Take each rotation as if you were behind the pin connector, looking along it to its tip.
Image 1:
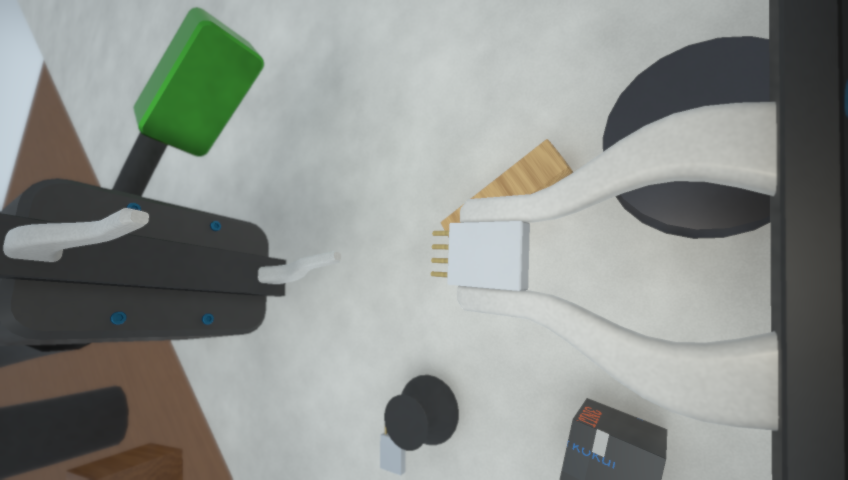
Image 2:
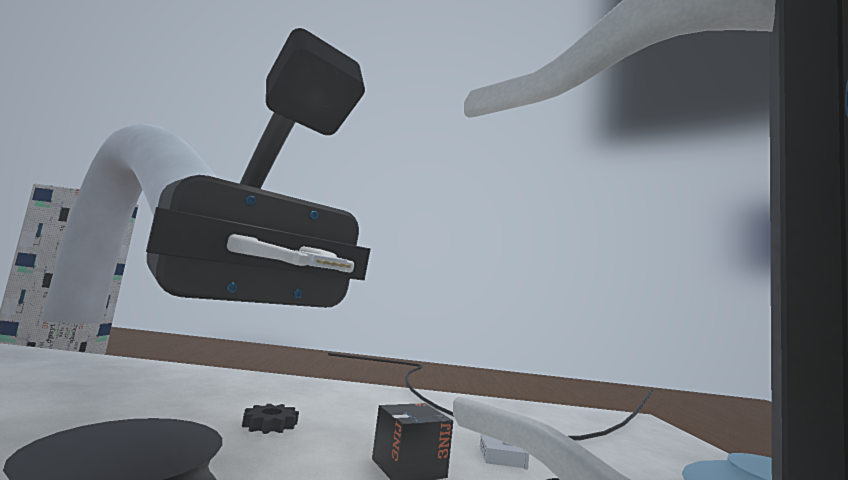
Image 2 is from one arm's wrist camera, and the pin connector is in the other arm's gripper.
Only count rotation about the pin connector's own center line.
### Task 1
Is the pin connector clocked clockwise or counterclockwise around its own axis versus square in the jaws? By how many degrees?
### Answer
0°
